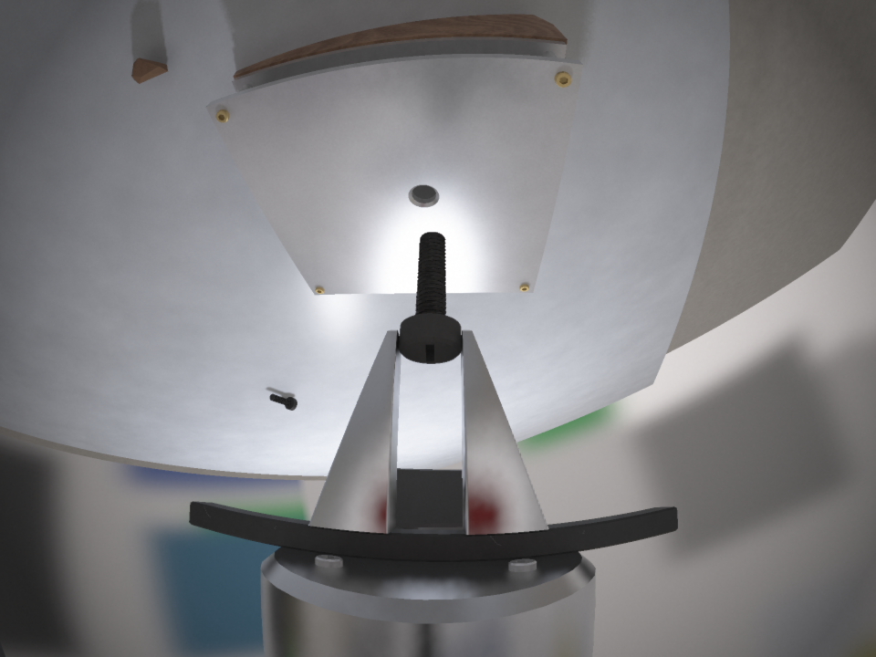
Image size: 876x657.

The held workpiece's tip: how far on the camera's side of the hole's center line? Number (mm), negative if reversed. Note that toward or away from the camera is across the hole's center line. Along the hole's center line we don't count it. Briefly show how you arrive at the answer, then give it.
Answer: Leading end at [432, 239], hole at [423, 196]
Gap along the axis ≈ 33.3 mm
Pushed straight in, it lands at [437, 171]
Its miss has a component of 26.4 px closer to the camera
Scale that way ≈ 2.06 px/mm
Offset = 26.4 / 2.06 = 12.8 mm
Answer: +12.8

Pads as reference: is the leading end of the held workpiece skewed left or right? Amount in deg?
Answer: 0°

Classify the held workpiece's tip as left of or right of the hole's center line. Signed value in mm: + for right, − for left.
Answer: +4.2

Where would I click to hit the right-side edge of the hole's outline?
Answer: [436, 197]

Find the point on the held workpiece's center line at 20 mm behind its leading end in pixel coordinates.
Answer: [431, 296]

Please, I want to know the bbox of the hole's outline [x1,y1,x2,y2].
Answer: [411, 187, 436, 205]

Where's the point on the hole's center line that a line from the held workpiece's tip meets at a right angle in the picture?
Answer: [416, 264]
